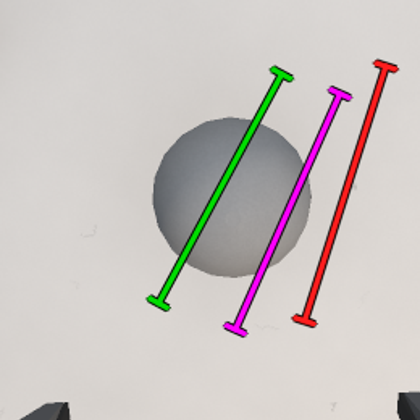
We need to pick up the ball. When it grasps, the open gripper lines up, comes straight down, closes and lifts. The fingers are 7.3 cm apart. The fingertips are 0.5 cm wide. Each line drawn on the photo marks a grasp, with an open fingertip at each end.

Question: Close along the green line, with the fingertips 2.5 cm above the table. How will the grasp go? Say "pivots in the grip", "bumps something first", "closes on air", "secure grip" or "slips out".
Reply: secure grip
